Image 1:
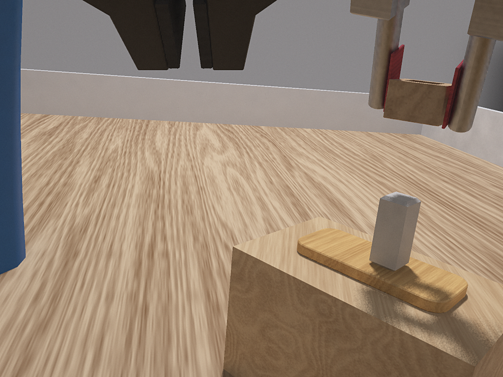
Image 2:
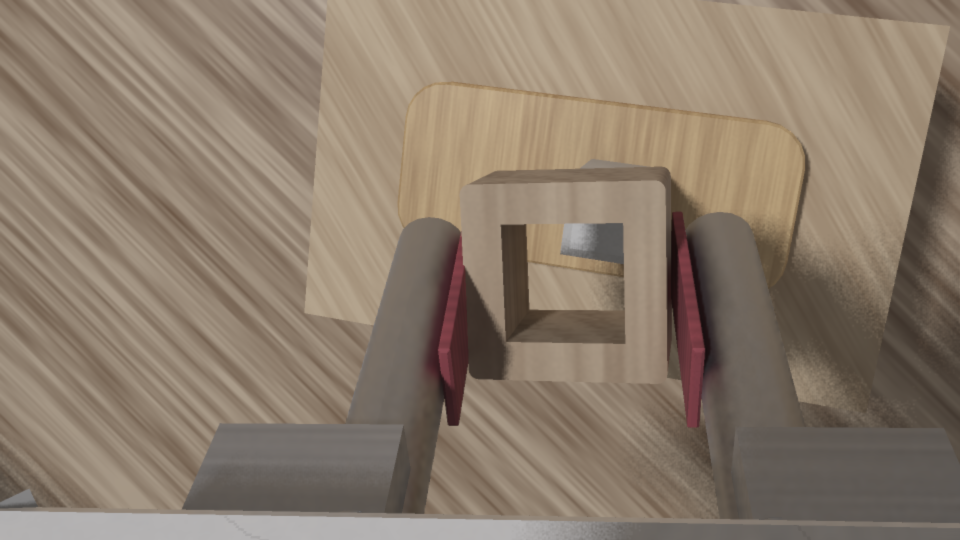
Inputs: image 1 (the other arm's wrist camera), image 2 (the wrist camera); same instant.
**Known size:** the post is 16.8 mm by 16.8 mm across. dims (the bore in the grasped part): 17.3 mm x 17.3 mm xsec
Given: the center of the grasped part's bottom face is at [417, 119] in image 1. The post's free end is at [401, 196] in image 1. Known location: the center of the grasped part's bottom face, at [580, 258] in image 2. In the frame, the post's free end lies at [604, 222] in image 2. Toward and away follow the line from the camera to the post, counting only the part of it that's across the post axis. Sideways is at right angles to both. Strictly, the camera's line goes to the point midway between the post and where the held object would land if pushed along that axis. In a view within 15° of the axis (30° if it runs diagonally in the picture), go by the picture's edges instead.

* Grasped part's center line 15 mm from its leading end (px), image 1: [422, 91]
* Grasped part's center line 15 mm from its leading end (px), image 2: [567, 277]
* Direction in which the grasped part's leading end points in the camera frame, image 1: [-0.08, 0.95, 0.30]
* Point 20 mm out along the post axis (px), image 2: [593, 239]
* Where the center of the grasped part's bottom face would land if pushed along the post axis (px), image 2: [607, 218]
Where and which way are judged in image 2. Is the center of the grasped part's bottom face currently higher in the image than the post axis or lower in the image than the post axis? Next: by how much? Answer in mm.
Higher, 1.0 mm
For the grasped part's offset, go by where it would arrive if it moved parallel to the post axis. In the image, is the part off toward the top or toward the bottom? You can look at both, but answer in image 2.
Top
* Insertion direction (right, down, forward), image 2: [0.22, -0.20, 0.95]
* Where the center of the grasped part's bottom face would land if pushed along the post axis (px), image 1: [402, 196]
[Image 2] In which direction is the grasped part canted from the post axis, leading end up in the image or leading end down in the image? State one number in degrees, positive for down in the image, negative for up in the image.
0
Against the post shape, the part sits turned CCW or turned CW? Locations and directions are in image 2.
CCW
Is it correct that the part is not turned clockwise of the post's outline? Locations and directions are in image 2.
Yes
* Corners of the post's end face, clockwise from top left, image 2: [577, 187], [640, 196], [630, 257], [569, 248]
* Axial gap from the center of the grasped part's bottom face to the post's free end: 43.6 mm
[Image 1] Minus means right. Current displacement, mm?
-0.8 mm
